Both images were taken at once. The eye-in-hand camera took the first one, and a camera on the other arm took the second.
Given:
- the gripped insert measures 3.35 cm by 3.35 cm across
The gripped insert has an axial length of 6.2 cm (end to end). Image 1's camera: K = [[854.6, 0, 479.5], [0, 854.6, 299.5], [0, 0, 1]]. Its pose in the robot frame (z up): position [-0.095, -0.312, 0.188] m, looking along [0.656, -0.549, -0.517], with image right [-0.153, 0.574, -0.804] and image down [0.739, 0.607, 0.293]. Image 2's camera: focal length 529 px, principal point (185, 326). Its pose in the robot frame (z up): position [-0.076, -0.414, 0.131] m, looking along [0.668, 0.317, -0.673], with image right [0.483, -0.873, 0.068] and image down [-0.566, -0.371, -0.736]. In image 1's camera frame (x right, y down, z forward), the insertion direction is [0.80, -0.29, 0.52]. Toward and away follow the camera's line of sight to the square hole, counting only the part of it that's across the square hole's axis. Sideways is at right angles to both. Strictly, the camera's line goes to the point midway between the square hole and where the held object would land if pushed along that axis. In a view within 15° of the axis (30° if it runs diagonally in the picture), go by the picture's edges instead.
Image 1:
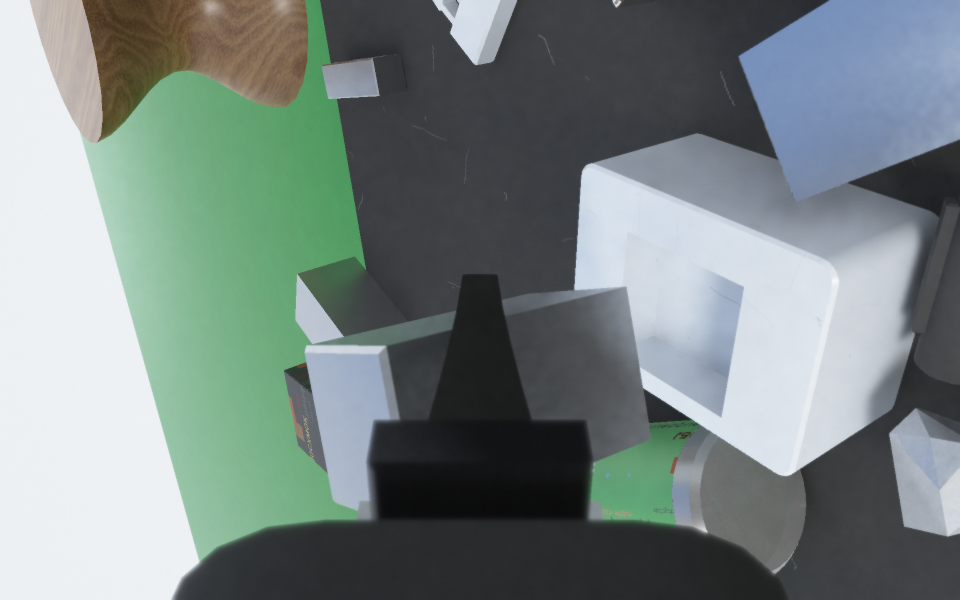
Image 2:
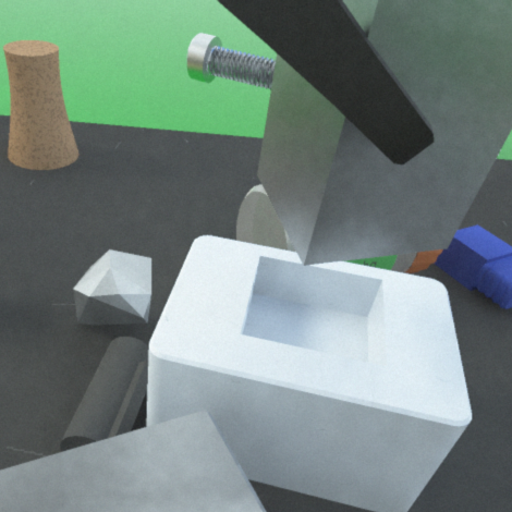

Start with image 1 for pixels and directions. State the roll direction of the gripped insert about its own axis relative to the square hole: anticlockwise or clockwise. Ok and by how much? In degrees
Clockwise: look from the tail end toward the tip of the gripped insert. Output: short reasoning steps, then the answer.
Across its tip, its midline runs from (578, 294) to (600, 426)
Matched to the square hole, that would run from (600, 300) to (579, 417)
So it's rolled about 26° anticlockwise
=> Anticlockwise, 26 deg
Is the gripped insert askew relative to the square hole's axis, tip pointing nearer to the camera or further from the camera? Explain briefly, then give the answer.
Tip at (589, 360)
50 mm back along its center line: (406, 417)
If it were straight, that would be at (405, 442)
The difference has a component of 8.5 px nearer to the camera
At about 2.02 px/mm, that's 8.5 / 2.02 = 4.2 mm
Its tail end leans asin(4.2 / 50) = 5° that way, so its tip points further from the camera
=> Further
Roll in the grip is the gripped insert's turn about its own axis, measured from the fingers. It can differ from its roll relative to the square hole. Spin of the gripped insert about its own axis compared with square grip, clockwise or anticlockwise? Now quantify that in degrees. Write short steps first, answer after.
Across its tip, its midline runs from (578, 294) to (600, 426)
Square in the fingers, that would run from (600, 300) to (579, 417)
So it's rolled about 26° anticlockwise
=> Anticlockwise, 26 deg
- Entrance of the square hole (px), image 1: (673, 323)
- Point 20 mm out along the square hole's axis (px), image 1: (615, 349)
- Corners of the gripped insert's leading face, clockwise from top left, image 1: (536, 297), (627, 291), (650, 431), (557, 421)
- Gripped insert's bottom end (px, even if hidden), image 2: (344, 213)
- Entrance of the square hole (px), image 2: (316, 304)
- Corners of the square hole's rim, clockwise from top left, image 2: (260, 255), (382, 279), (387, 366), (239, 334)
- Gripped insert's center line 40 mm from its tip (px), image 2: (404, 31)
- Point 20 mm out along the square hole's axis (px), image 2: (335, 242)
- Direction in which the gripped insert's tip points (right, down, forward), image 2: [-0.04, 0.65, 0.76]
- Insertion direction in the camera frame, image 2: [-0.07, 0.74, 0.67]
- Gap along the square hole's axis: 28.1 mm
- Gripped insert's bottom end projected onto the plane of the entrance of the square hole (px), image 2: (316, 304)
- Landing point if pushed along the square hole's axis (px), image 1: (673, 323)
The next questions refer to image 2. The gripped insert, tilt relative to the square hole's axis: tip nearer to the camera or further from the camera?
Further
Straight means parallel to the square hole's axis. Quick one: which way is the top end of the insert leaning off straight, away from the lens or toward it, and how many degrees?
Toward the lens, 7°
